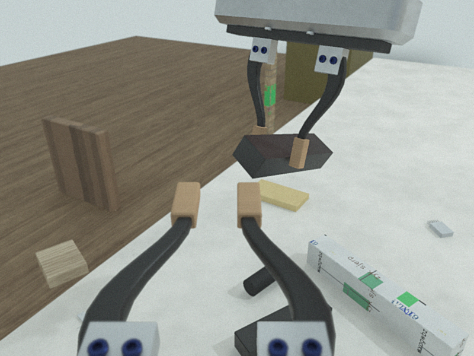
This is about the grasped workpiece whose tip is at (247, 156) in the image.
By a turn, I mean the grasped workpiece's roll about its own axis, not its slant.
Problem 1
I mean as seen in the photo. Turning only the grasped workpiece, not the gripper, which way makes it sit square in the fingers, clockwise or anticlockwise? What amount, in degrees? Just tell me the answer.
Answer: 27 degrees anticlockwise
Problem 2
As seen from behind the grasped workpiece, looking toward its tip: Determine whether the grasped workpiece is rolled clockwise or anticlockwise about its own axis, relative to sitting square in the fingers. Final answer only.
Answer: anticlockwise
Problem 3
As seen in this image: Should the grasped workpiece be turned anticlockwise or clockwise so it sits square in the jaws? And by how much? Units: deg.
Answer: 27 degrees anticlockwise
